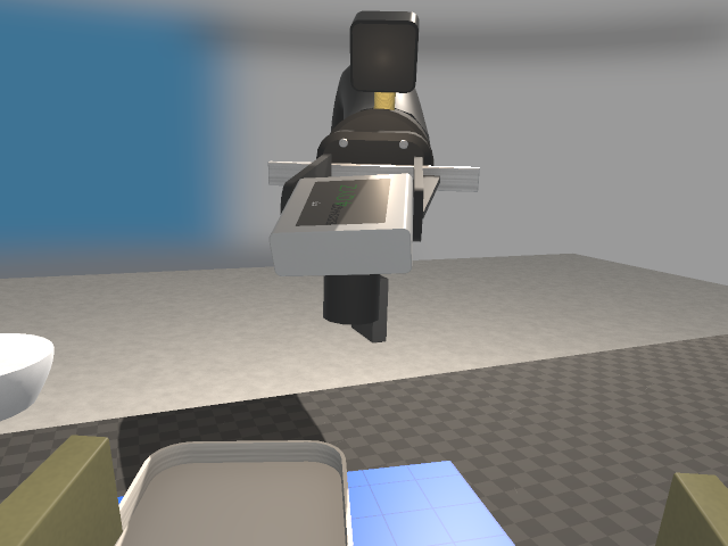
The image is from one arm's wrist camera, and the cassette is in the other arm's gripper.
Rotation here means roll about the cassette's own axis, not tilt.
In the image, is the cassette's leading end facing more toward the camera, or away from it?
Toward

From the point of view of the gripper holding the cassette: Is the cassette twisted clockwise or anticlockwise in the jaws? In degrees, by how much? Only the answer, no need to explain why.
Clockwise, 5 degrees

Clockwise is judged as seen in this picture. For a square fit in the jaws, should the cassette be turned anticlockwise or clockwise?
Clockwise
